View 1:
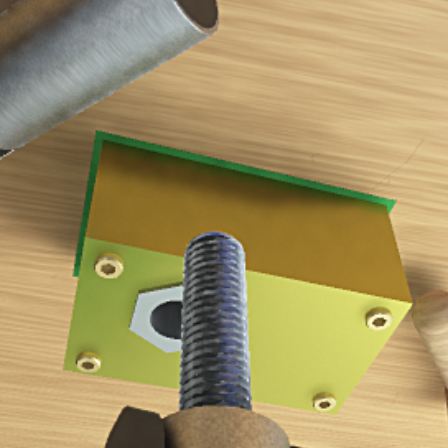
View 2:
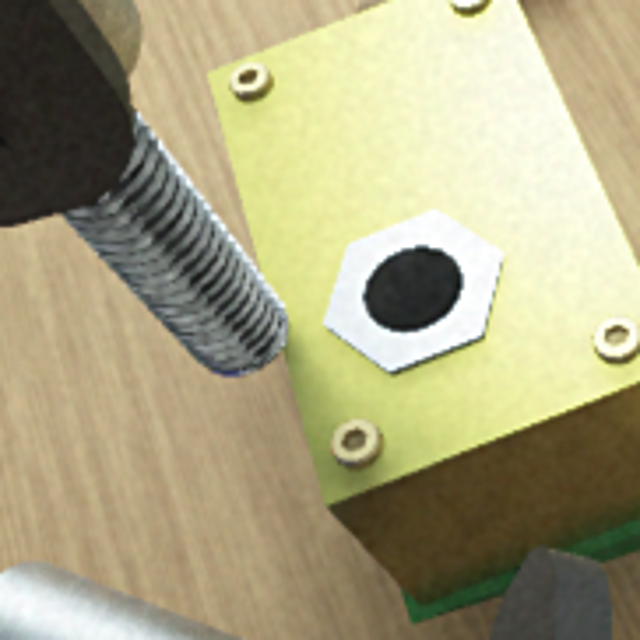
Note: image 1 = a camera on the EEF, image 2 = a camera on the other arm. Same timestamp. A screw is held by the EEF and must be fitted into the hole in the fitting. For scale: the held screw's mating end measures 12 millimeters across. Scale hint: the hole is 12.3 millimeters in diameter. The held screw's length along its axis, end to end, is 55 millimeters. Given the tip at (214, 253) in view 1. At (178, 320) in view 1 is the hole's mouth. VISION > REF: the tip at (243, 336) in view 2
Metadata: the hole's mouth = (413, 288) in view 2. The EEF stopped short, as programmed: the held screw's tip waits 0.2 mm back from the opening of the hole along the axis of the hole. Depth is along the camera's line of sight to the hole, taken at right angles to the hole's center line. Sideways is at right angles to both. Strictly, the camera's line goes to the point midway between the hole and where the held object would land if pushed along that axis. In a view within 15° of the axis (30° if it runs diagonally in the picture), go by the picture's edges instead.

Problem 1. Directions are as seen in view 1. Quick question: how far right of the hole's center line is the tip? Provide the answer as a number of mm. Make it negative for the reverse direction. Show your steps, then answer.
Tip at (214, 253), hole at (178, 320)
Gap along the axis ≈ 0.2 mm
Pushed straight in, it lands at (214, 252)
Its miss has a component of 34.8 px right
Scale that way ≈ 4.84 px/mm
Offset = 34.8 / 4.84 = 7.2 mm
Answer: +7.2
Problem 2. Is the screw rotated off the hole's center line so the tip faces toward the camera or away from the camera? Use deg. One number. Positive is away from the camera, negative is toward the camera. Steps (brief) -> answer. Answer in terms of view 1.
If it were straight, the screw would be seen about 41° from end-on
It's seen about 41° from end-on
Its rear end leans 41 - 41 = 0°
Answer: 0
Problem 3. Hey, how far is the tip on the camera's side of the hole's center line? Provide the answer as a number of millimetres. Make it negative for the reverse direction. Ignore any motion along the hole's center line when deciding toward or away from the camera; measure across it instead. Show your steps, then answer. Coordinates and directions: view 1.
View 1: tip at (214, 253), hole at (178, 320)
View 2: tip at (243, 336), hole at (413, 288)
Let g be the gap along the axis, d the offset away from view 1's camera, and s the offset to the right in view 1
s ≈ 7.2 mm
In view 1 it looks -13.5 mm out along the axis: 0.73 g + 0.69 d - 0.02 s = -13.5
In view 2 it looks -20.0 mm across the axis (right is positive): 1.0 d - 0.08 s = -20.0
Solving: g = 0.1 mm, d = -19.4 mm
Answer: +19.4
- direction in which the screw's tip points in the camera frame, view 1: [0.00, -0.76, 0.65]
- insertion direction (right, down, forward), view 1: [0.00, -0.76, 0.65]
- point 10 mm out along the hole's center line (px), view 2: (385, 239)
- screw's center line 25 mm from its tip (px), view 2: (136, 208)
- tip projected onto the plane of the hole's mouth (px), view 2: (244, 337)
